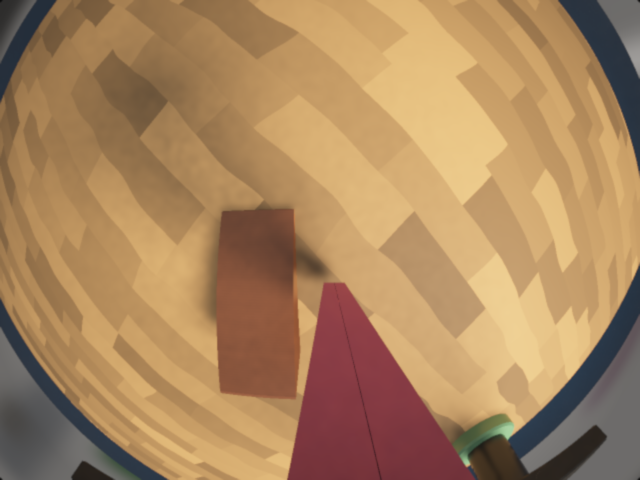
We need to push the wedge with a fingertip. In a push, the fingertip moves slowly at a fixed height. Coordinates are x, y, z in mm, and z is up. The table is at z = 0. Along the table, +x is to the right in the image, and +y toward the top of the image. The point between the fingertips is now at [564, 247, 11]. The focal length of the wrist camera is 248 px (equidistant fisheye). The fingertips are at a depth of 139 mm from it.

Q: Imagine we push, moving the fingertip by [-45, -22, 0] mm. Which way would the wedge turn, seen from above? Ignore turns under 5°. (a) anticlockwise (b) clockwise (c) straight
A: c
